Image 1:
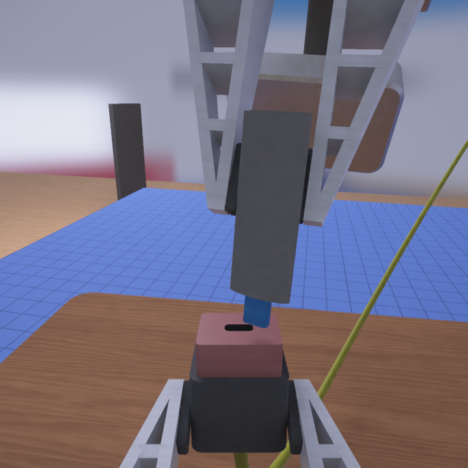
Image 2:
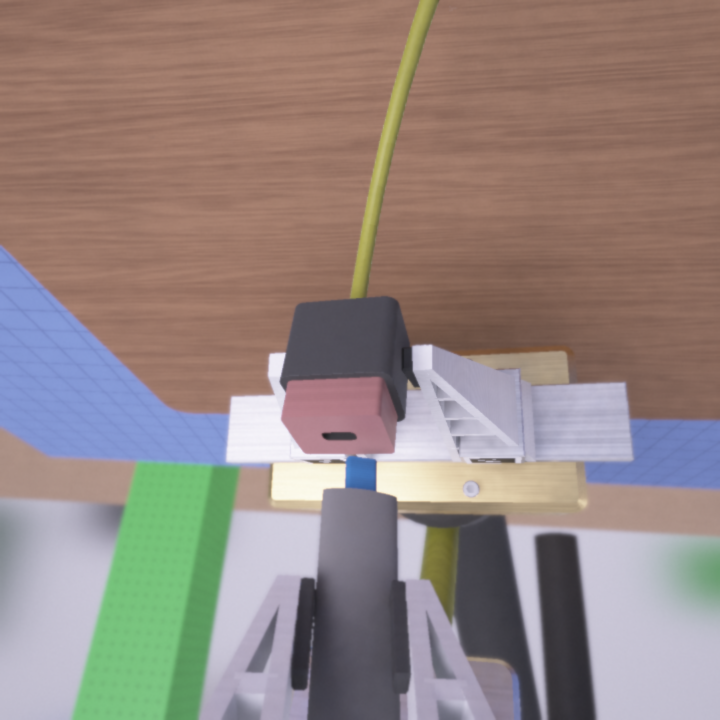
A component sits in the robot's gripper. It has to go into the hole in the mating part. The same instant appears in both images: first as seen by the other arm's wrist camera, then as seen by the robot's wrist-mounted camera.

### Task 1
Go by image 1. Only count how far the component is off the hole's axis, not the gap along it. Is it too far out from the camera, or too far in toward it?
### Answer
Too far in toward the camera, 3 mm.
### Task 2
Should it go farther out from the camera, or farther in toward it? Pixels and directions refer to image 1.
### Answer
Farther out from the camera, 3 mm.
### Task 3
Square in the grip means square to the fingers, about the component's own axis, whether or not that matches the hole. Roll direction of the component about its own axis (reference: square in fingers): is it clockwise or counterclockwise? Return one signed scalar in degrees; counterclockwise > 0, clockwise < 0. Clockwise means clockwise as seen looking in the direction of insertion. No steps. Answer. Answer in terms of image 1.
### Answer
-12
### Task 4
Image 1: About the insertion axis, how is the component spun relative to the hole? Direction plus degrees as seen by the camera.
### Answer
CW 27°
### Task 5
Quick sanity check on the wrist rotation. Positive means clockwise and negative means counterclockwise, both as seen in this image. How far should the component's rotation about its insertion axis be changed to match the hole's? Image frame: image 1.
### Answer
-27°
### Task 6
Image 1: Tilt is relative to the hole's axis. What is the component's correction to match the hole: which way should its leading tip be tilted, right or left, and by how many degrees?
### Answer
Right, 4 degrees
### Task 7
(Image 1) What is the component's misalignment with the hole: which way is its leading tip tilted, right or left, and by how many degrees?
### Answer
Left, 4 degrees
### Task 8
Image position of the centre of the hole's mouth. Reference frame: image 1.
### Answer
(238, 327)
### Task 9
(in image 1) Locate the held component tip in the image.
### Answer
(255, 323)
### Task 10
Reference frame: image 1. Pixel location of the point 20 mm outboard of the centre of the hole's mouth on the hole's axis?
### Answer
(239, 237)
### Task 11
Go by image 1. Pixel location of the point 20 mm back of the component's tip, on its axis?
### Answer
(265, 228)
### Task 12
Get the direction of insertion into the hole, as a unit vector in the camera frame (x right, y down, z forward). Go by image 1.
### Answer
[0.00, 0.97, 0.23]
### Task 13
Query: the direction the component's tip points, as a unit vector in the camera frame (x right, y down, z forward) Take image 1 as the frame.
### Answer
[-0.08, 0.97, 0.23]
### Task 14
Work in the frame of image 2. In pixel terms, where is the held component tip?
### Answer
(361, 460)
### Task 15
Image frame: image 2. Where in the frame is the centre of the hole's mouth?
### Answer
(339, 436)
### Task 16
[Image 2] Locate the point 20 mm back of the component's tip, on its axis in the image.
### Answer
(358, 579)
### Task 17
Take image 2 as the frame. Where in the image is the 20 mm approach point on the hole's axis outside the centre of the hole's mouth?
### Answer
(323, 552)
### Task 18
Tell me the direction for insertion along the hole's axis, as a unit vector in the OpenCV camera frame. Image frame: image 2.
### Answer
[0.10, -0.82, 0.56]
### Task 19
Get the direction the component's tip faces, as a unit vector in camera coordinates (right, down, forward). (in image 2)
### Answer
[0.03, -0.82, 0.58]
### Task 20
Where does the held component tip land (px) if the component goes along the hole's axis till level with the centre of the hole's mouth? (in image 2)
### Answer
(362, 445)
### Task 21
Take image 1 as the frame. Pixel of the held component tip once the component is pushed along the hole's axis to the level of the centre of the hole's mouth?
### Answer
(255, 335)
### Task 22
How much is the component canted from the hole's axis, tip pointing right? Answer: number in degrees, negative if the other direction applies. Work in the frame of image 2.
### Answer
-4
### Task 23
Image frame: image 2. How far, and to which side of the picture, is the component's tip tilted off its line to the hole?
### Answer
4° to the left
